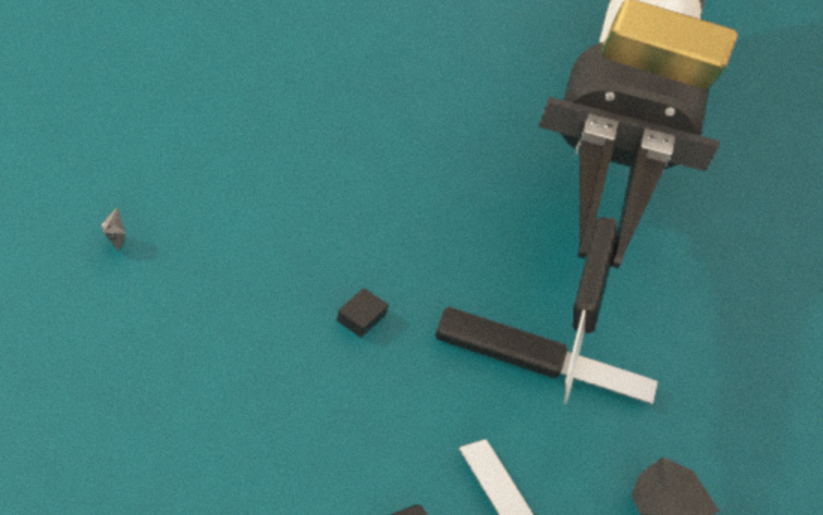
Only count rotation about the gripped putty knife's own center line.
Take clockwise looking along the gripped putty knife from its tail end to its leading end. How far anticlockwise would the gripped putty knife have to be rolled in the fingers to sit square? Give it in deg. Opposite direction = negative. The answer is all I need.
+16
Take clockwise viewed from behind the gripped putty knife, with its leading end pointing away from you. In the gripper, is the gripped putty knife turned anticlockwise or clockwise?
clockwise
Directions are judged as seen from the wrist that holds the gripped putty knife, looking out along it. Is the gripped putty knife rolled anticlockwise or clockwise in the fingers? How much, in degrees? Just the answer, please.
16 deg clockwise
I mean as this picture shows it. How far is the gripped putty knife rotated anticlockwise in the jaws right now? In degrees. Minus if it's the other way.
+16
